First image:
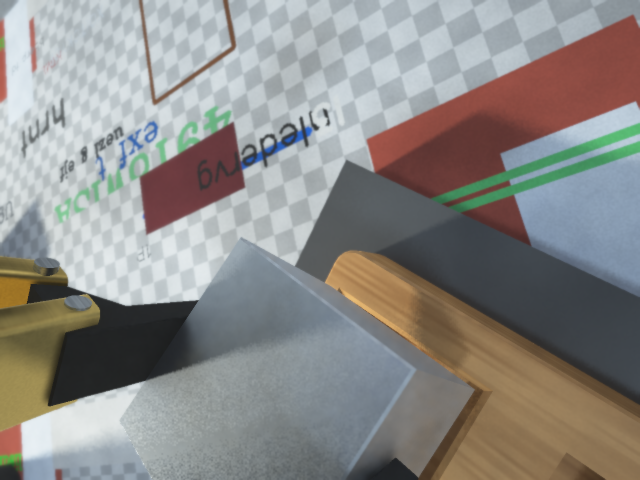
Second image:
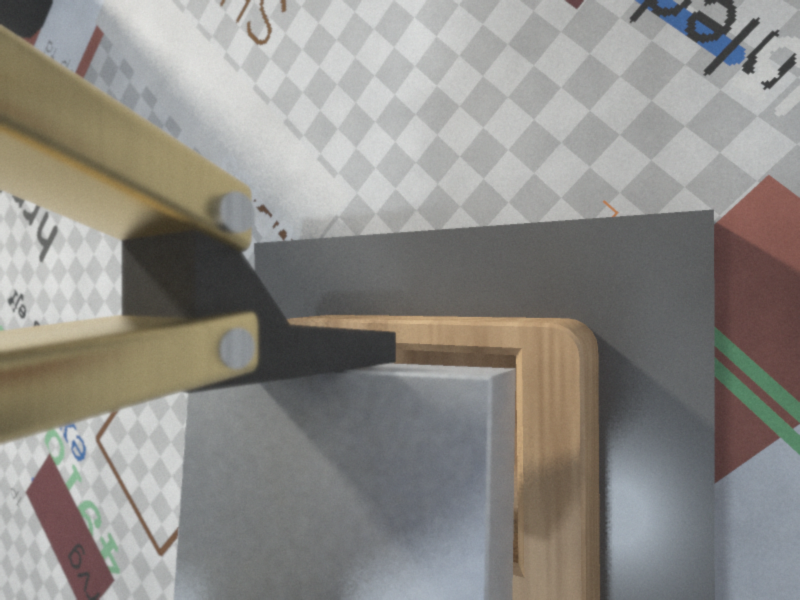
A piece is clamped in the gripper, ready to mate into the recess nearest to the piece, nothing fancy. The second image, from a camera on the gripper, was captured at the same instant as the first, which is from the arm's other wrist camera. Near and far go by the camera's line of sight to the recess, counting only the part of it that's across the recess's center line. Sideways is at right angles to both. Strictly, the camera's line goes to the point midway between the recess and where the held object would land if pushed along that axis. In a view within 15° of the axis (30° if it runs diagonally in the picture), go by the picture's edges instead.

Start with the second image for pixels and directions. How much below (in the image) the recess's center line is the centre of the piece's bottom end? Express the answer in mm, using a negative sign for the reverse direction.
+3.1
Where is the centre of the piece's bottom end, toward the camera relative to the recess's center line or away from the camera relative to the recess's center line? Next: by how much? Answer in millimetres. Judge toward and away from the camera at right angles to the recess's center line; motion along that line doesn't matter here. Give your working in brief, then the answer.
The second image: leading end at [401, 475], recess at [420, 448]
The first image: leading end at [344, 408], recess at [366, 408]
Let g be the gap along the axis, d the offset away from the second image's camera, and s the offset downward in the second image
s ≈ 3.1 mm
In the second image it looks 6.5 mm out along the axis: 0.53 g + 0.85 d - 0.02 s = 6.5
In the first image it looks -2.6 mm across the axis (down is positive): 0.89 d + 0.46 s = -2.6
Solving: g = 19.6 mm, d = -4.5 mm
So: toward, 4.5 mm
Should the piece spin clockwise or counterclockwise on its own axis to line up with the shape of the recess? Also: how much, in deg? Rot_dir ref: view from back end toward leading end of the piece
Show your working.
Across its leading end, its midline runs from [397, 588] to [404, 366]
Matched to the recess, that would run from [397, 588] to [404, 366]
So it's rolled about 0°
So: 0°
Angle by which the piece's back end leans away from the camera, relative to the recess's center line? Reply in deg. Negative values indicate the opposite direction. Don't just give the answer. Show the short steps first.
If it were straight, the piece would be seen about 35° from end-on
It's seen about 20° from end-on
Its back end leans 35 - 20 = 15° toward the camera, so its leading end points away from the camera
So: -15
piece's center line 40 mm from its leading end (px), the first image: [248, 400]
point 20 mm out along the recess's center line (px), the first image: [334, 425]
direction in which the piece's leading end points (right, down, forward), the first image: [0.50, 0.35, 0.79]
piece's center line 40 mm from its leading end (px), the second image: [325, 533]
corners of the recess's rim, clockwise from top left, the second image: [339, 347], [513, 356], [515, 567], [342, 524]
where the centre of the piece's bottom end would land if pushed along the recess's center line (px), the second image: [439, 451]
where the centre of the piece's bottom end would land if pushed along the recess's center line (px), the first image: [375, 393]
